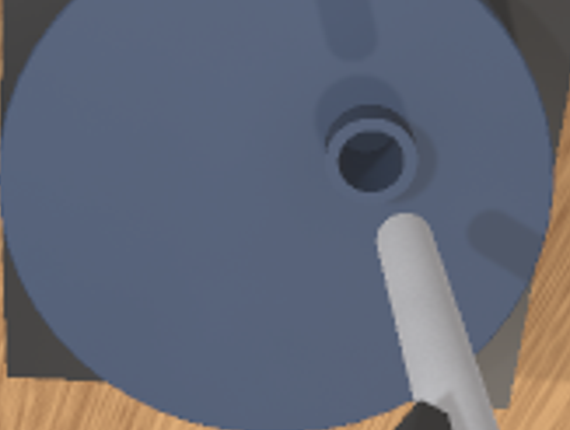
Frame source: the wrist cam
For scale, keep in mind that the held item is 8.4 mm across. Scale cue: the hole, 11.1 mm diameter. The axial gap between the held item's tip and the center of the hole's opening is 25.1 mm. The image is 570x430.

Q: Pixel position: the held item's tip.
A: (404, 239)
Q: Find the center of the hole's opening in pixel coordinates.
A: (371, 161)
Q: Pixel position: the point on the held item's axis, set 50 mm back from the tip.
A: (451, 400)
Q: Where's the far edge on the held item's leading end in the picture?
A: (408, 264)
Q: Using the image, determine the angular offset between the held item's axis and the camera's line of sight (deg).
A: 23°
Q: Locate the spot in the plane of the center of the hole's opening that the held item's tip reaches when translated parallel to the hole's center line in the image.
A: (394, 181)
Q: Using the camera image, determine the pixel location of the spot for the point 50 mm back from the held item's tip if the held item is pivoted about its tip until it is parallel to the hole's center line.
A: (433, 407)
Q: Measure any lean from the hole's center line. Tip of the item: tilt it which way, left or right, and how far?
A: 3° to the right
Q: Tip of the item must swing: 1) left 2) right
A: 2
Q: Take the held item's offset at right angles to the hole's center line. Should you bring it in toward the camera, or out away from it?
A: In toward the camera
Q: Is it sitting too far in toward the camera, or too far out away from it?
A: Too far out away from it
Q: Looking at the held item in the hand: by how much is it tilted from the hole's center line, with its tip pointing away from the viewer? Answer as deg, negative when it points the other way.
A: 1
